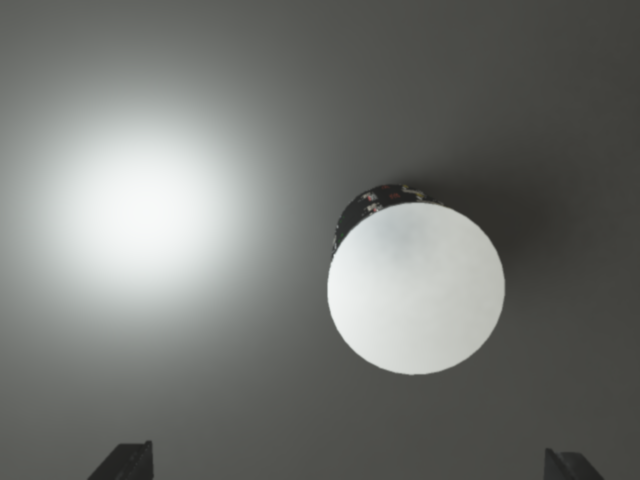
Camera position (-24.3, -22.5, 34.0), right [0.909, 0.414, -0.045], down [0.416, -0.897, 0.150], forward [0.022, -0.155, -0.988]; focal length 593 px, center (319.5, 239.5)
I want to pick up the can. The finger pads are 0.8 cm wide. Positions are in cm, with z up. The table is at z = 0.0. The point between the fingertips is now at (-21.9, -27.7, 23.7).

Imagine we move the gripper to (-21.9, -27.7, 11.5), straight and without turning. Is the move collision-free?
No
